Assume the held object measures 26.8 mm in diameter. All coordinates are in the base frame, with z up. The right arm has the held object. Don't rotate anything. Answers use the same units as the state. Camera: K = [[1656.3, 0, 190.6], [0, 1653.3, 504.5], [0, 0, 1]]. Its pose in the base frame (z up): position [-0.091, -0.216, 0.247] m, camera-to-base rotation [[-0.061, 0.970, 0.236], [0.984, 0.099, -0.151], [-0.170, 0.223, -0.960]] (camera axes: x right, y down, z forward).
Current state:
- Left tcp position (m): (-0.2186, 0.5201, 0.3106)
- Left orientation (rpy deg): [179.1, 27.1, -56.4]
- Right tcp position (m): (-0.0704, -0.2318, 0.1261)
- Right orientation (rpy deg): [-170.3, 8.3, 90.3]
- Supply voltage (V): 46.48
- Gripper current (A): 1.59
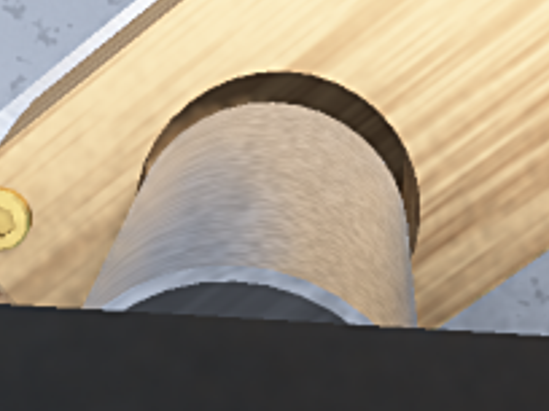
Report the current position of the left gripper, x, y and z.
(-0.2186, 0.5201, 0.3106)
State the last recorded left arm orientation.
[179.1, 27.1, -56.4]
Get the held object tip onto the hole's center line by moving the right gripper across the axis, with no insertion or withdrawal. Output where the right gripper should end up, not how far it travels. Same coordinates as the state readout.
(-0.0702, -0.2308, 0.1259)
